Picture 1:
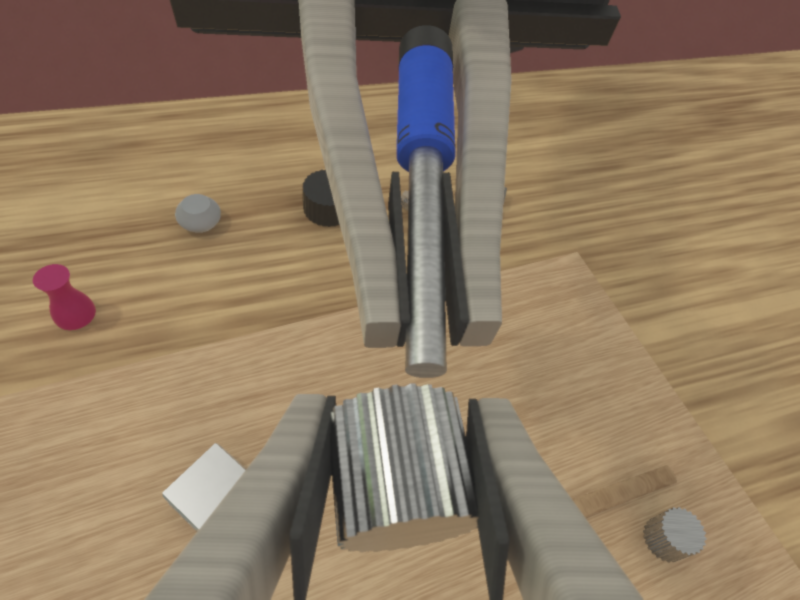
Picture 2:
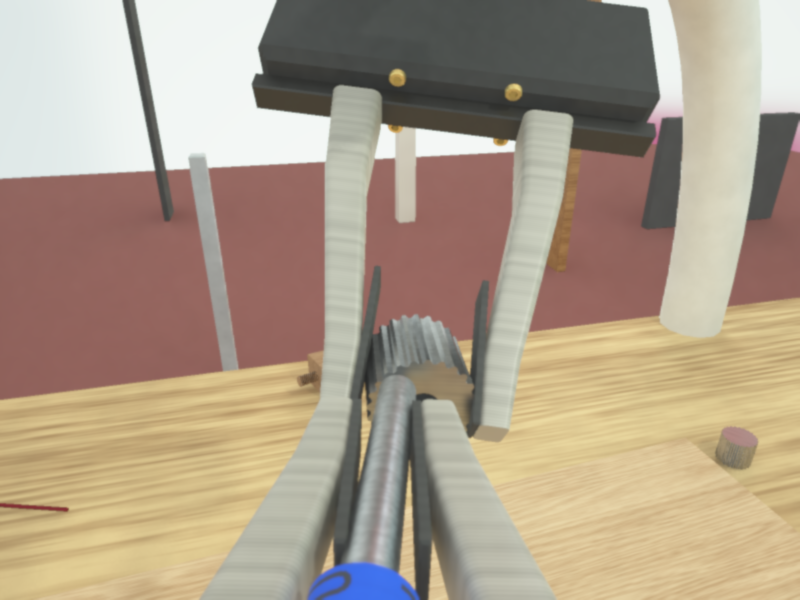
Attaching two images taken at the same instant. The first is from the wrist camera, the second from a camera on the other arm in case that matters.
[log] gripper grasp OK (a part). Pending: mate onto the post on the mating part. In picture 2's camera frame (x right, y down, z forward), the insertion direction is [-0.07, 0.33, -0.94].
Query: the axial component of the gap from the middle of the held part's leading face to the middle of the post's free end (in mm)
5.8 mm
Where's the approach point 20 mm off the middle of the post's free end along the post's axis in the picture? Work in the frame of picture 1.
x=425, y=486
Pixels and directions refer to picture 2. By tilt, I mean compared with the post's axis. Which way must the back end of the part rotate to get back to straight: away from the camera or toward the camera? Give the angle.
Away from the camera, 4°
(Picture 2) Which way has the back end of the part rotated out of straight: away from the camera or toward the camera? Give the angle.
Toward the camera, 4°
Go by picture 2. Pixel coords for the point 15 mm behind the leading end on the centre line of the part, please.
x=414, y=371
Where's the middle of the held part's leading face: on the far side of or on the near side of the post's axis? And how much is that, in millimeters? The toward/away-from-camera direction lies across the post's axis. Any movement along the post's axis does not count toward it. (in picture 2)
far side, 6.6 mm
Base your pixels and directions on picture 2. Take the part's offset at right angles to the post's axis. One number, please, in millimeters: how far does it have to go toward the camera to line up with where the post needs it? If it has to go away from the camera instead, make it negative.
+6.6 mm
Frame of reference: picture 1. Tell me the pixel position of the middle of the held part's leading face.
x=393, y=412
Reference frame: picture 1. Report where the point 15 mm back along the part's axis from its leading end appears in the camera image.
x=405, y=495
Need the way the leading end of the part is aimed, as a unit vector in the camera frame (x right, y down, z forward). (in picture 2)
[0.09, 0.42, -0.90]
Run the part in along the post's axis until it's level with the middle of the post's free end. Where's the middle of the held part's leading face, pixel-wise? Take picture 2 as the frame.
x=421, y=422
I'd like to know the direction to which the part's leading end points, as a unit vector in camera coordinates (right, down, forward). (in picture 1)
[-0.15, -0.83, 0.54]
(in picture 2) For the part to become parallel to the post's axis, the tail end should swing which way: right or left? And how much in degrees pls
right, 10 degrees
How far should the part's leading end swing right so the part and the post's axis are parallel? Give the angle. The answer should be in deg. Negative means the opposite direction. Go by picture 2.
-10
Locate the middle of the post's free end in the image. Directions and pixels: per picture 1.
x=425, y=370
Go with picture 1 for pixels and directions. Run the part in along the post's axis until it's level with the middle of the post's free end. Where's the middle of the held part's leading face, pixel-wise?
x=394, y=382
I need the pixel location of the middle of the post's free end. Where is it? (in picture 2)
x=397, y=391
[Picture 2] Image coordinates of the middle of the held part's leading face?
x=422, y=408
